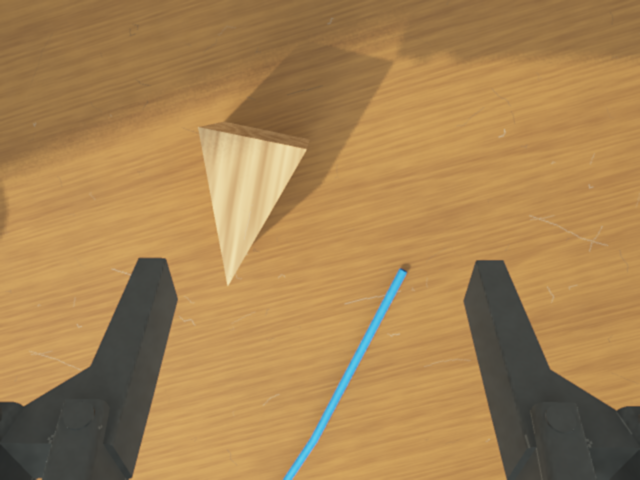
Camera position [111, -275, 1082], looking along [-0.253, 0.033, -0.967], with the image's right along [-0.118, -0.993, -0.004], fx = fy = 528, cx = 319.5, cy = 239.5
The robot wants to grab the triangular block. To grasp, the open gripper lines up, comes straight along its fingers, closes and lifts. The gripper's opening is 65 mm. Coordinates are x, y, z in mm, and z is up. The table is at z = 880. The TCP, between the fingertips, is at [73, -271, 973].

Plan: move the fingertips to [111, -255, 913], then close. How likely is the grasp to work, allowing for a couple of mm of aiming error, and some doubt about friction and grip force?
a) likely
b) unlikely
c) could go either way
c

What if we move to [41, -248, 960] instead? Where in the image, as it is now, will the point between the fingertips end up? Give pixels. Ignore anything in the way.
[250, 391]

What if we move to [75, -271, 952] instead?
[320, 248]
